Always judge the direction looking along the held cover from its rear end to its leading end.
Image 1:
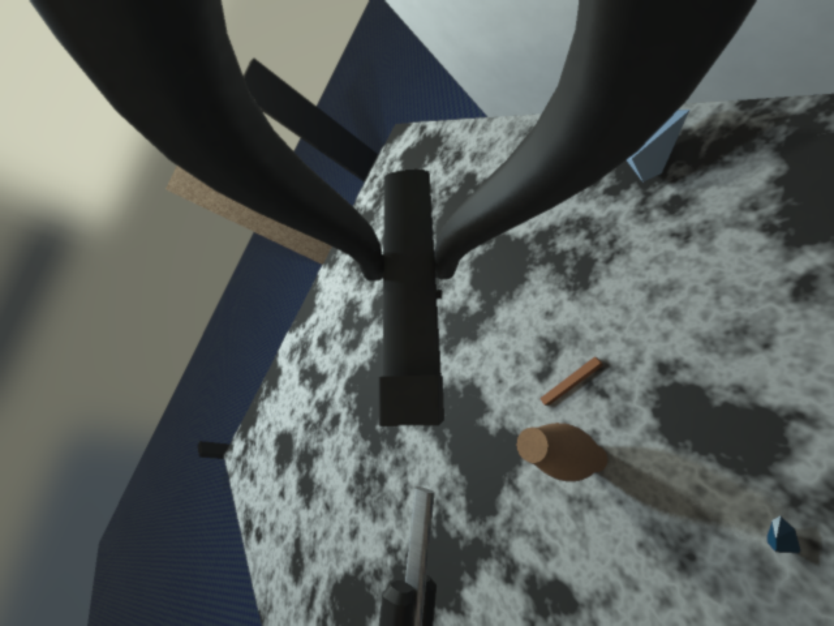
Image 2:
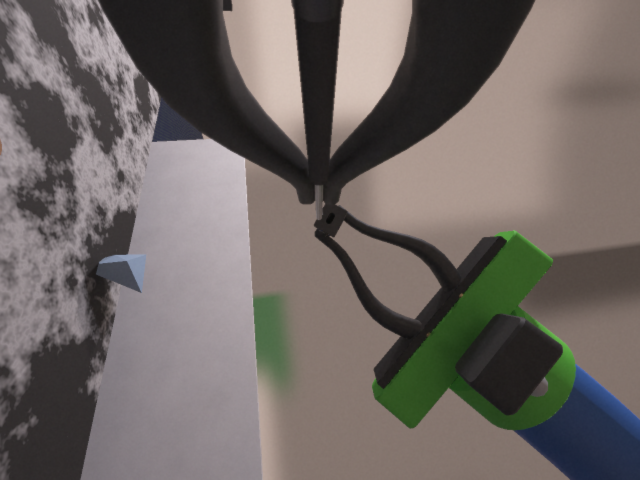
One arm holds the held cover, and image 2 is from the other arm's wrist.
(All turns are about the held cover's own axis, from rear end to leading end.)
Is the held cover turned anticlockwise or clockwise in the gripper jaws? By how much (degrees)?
10 deg clockwise
